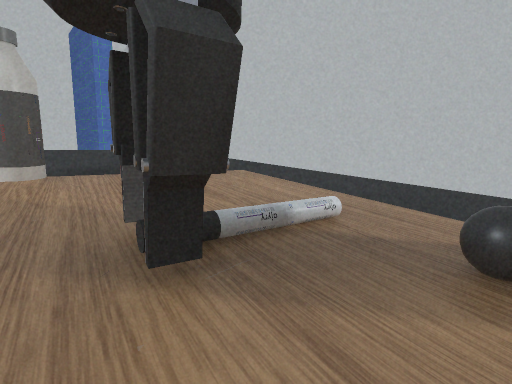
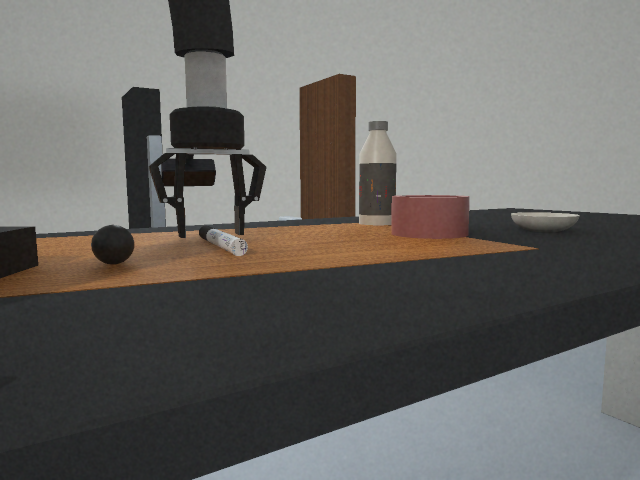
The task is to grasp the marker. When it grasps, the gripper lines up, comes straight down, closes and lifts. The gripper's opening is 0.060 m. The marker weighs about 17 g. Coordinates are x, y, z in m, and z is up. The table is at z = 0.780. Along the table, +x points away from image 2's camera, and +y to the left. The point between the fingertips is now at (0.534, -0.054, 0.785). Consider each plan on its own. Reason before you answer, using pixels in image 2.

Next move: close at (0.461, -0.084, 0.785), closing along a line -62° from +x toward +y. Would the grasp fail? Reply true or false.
Open fingertips: (194, 245) and (252, 241)
Their height above the table: 0.005 m
Way in: clear.
The fingers overlap it by 0.011 m from their tips.
Width at the pads: 0.016 m
Once gripped, the pads press on it head-on.
Weight: about 17 g
Center of mass: (220, 238), 0.019 m horizontally from the middle of where it's gripped
The pads can hold that.
Answer: false

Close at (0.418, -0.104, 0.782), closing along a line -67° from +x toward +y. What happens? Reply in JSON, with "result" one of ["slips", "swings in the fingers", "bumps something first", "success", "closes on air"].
Open fingertips: (202, 255) and (267, 251)
Their height above the table: 0.002 m
Way in: clear.
The fingers overlap it by 0.014 m from their tips.
Width at the pads: 0.015 m
Once gripped, the pads press on it head-on.
Weight: about 17 g
Center of mass: (220, 238), 0.064 m horizontally from the middle of where it's gripped
The pads can hold that.
Answer: {"result": "success"}
